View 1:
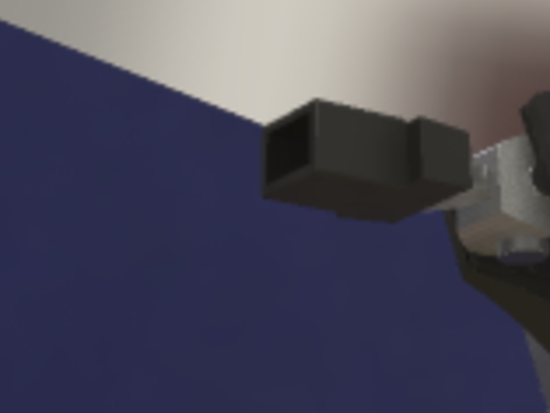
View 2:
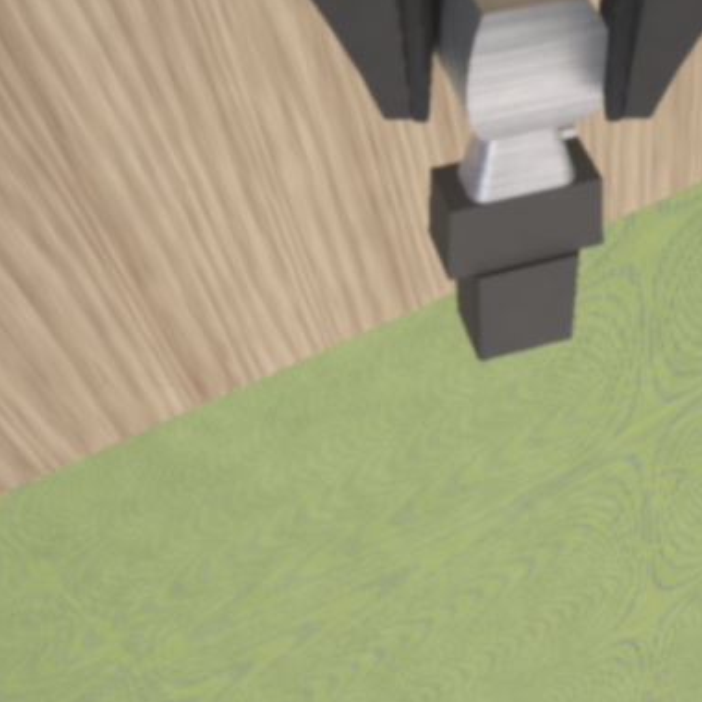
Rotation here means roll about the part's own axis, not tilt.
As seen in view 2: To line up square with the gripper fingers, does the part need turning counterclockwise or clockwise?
clockwise

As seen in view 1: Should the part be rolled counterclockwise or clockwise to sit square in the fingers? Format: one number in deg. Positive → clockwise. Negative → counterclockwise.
-18

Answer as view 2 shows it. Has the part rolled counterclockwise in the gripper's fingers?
yes

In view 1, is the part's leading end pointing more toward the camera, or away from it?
toward

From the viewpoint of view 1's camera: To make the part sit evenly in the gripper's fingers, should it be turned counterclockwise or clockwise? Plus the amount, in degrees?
18° counterclockwise
